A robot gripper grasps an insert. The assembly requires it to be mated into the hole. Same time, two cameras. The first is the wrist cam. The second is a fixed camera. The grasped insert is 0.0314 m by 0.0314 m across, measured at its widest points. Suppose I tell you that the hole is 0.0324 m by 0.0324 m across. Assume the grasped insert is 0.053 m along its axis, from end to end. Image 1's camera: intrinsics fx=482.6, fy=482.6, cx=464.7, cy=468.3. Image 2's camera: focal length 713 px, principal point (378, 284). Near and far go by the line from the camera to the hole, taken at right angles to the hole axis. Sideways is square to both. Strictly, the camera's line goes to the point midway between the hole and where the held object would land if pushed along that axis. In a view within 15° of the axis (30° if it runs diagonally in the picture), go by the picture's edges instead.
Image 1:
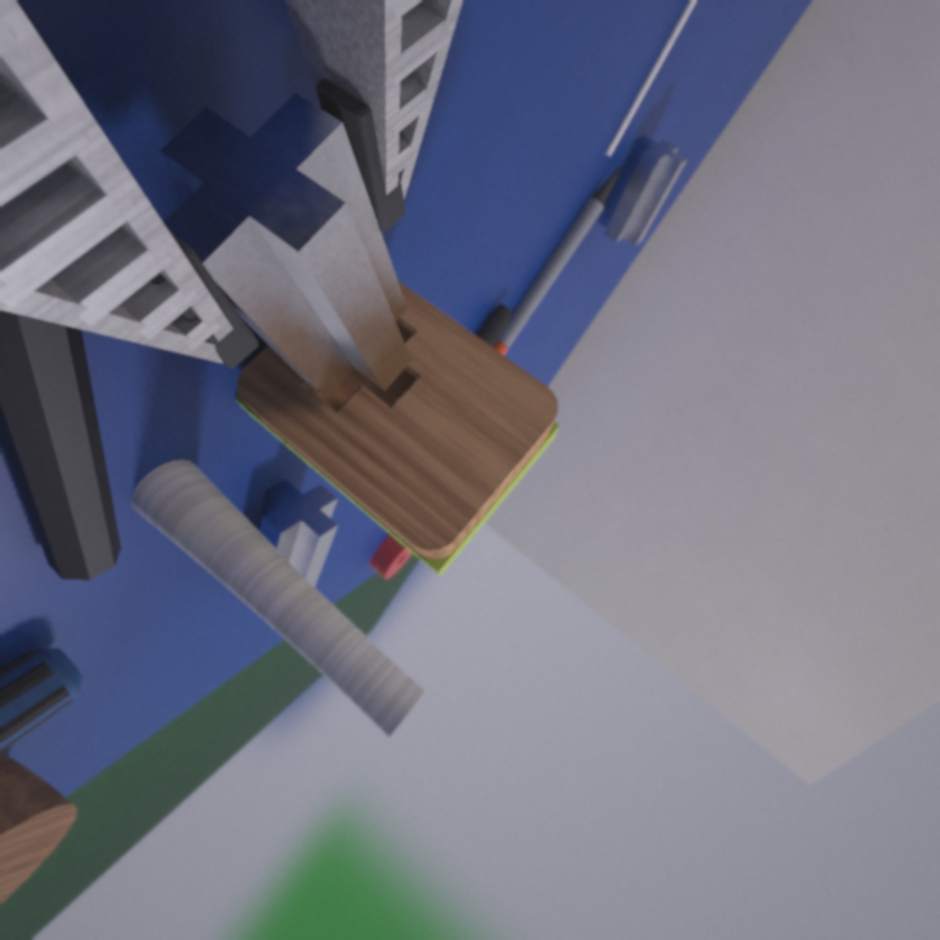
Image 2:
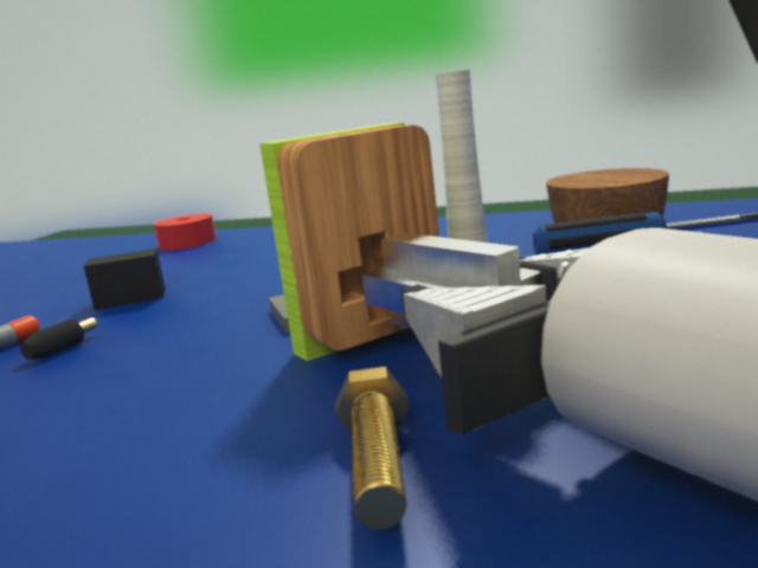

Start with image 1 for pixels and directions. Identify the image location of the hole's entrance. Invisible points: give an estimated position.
(360, 357)
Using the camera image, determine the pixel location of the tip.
(353, 341)
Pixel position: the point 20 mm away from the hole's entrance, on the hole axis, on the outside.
(344, 314)
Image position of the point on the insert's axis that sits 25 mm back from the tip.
(317, 284)
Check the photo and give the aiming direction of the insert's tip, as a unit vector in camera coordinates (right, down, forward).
[0.08, 0.23, 0.97]
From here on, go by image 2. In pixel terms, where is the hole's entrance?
(378, 278)
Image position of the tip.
(397, 278)
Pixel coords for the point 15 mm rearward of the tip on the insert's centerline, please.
(425, 283)
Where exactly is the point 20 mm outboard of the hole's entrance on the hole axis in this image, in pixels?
(409, 286)
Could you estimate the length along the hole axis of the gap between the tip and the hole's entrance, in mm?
11
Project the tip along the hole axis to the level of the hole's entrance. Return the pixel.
(380, 273)
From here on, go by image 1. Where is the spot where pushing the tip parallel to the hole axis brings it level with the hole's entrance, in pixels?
(361, 363)
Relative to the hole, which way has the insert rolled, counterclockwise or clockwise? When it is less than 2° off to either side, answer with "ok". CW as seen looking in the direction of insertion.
ok
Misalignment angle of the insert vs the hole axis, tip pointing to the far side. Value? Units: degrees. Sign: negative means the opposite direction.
3
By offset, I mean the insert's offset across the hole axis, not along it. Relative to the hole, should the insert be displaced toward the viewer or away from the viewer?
Away from the viewer
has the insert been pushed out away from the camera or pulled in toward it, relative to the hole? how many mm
pulled in toward the camera, 2 mm
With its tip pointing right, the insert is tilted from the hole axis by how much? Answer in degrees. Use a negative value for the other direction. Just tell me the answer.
6
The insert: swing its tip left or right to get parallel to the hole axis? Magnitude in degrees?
6° left
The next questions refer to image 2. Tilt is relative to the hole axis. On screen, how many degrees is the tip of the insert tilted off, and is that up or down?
3°, down
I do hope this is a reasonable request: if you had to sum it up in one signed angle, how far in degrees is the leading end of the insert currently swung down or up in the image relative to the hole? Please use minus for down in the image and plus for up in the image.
-3°
